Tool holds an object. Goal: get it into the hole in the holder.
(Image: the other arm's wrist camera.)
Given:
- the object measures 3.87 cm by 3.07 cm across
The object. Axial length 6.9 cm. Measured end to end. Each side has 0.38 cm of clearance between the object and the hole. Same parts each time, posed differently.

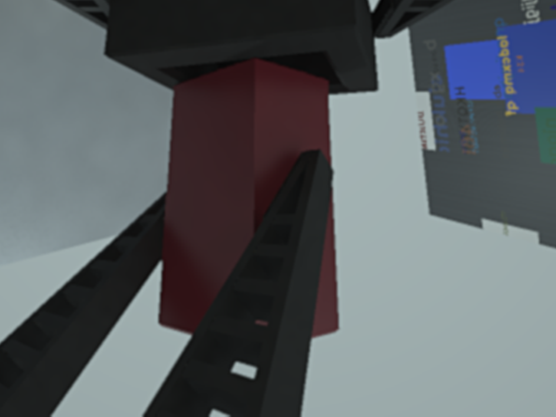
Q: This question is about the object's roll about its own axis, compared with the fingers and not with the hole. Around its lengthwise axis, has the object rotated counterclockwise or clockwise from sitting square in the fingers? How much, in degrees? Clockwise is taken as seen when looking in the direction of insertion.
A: counterclockwise, 2.6 degrees

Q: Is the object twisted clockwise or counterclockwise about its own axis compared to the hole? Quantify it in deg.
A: counterclockwise, 28.2 degrees

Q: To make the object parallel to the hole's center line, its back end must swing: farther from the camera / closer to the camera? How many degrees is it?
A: 0.0 degrees

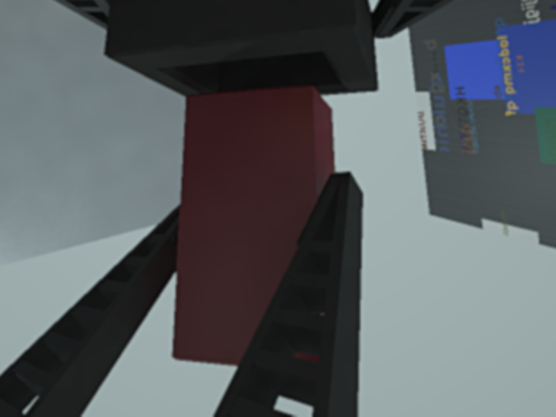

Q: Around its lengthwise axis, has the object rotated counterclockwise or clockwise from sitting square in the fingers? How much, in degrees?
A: clockwise, 23.9 degrees

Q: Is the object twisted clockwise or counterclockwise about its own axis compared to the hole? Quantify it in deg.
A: 0.0 degrees

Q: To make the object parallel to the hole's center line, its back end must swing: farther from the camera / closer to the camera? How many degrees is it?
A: closer, 0.3 degrees

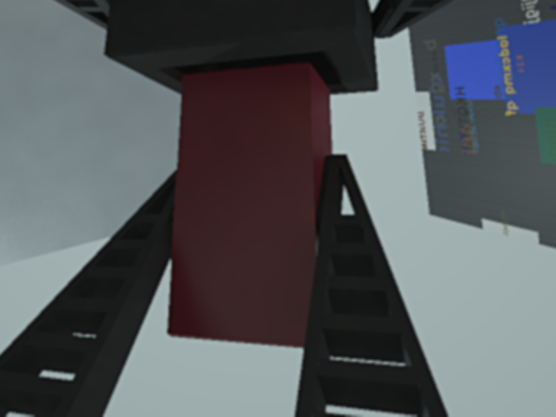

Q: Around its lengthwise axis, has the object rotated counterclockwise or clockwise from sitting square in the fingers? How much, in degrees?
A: 0.0 degrees

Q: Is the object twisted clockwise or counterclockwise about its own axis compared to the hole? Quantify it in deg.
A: 0.0 degrees

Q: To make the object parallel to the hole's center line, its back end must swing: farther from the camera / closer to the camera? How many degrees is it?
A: 0.0 degrees

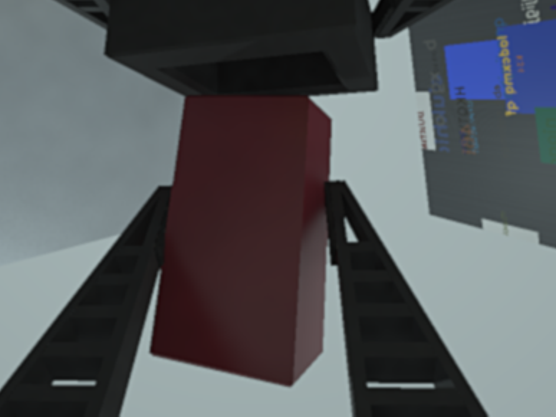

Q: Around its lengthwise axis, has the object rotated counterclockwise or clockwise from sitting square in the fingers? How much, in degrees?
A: counterclockwise, 14.1 degrees

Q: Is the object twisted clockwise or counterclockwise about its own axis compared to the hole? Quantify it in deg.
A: counterclockwise, 1.7 degrees

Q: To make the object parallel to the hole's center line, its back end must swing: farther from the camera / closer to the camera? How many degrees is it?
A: closer, 1.3 degrees

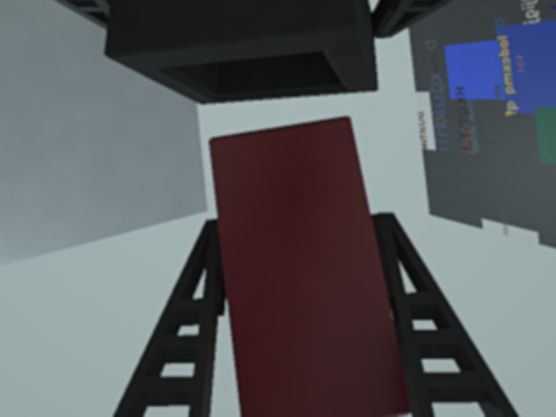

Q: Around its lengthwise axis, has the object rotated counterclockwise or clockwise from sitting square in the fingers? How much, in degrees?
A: clockwise, 1.0 degrees

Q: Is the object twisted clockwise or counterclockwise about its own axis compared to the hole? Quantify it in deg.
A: clockwise, 14.4 degrees

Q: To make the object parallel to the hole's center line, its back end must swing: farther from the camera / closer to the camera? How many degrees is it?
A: closer, 2.4 degrees

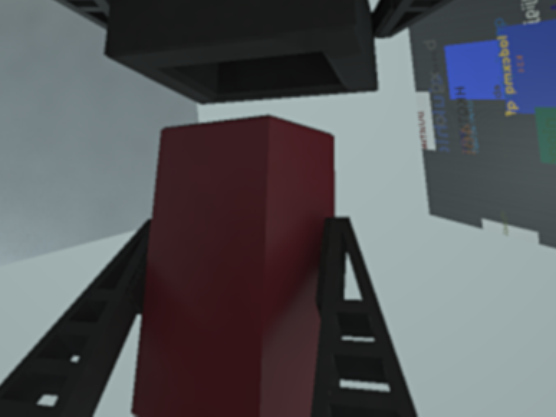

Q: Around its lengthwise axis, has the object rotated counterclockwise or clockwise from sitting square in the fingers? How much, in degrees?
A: counterclockwise, 19.7 degrees

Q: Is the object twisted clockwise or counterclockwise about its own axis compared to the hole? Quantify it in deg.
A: counterclockwise, 19.7 degrees

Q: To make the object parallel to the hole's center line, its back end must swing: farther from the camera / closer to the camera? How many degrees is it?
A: closer, 0.4 degrees

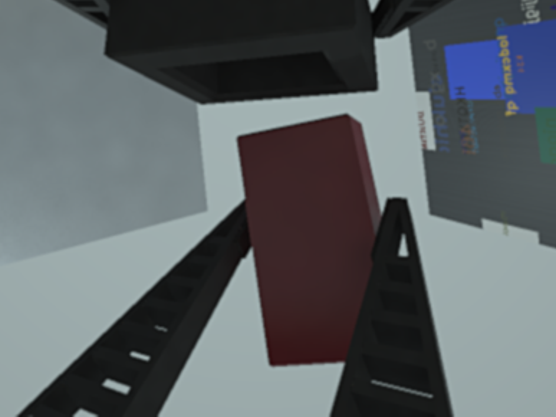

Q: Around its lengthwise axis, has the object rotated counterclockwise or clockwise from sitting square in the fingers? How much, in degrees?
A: clockwise, 13.0 degrees

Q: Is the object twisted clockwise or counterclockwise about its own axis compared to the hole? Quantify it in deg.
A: counterclockwise, 1.1 degrees

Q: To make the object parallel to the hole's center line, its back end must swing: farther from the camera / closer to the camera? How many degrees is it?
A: closer, 3.2 degrees

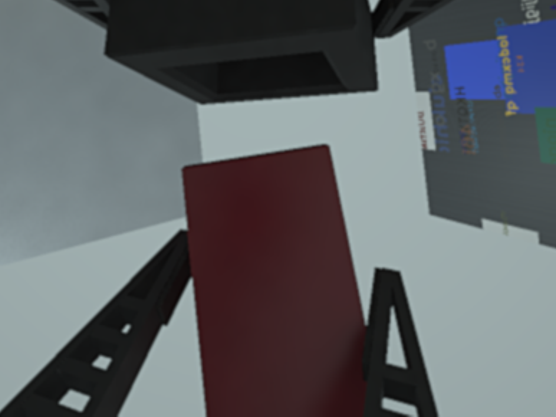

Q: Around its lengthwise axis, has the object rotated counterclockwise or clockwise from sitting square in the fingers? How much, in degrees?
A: clockwise, 20.3 degrees

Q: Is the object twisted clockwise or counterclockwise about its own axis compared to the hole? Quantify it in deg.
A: clockwise, 19.6 degrees

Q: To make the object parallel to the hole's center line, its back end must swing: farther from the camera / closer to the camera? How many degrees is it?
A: closer, 0.3 degrees
